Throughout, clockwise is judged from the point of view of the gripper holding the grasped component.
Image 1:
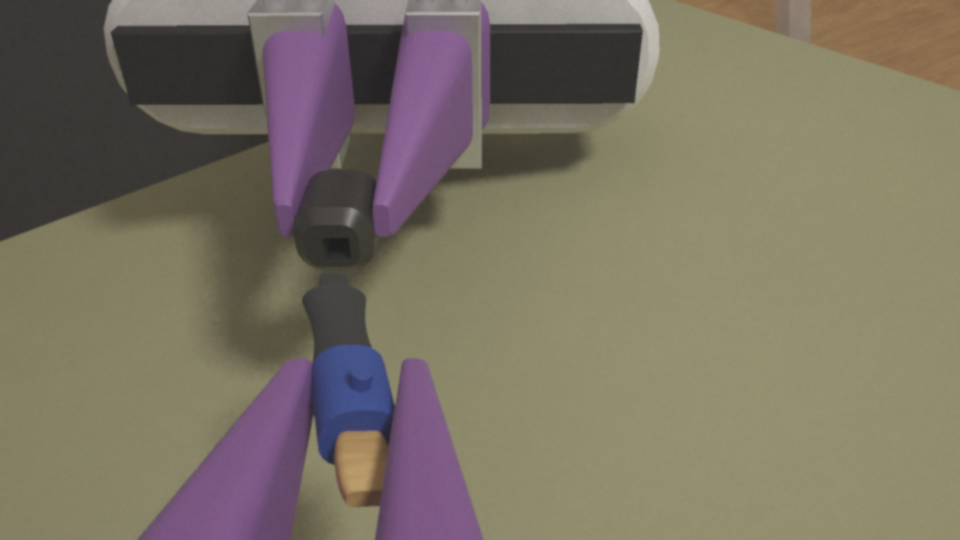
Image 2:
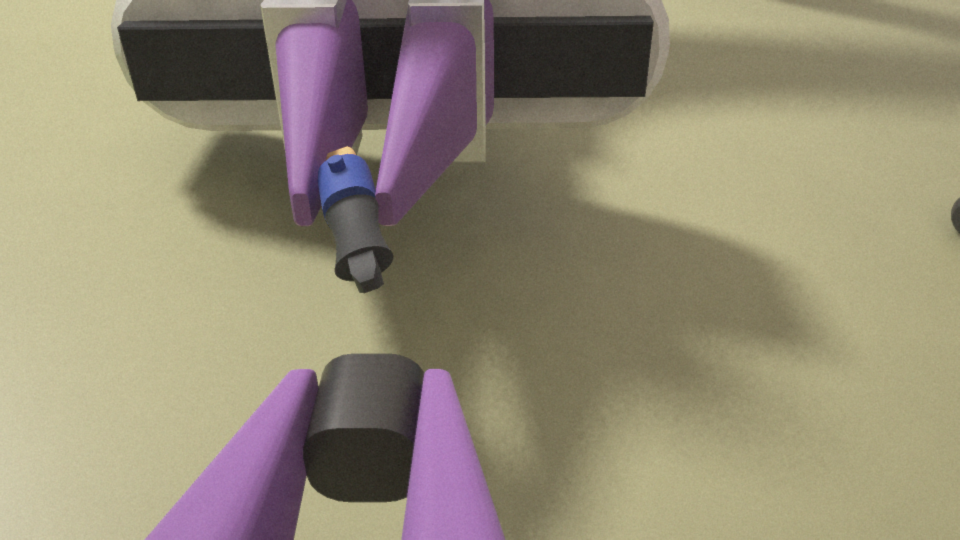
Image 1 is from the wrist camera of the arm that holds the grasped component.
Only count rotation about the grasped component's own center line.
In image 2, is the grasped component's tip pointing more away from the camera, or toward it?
Toward
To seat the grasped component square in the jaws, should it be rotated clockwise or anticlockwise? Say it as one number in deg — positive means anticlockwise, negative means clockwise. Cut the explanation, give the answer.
13
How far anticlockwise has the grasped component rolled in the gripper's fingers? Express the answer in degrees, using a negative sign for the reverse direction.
-13
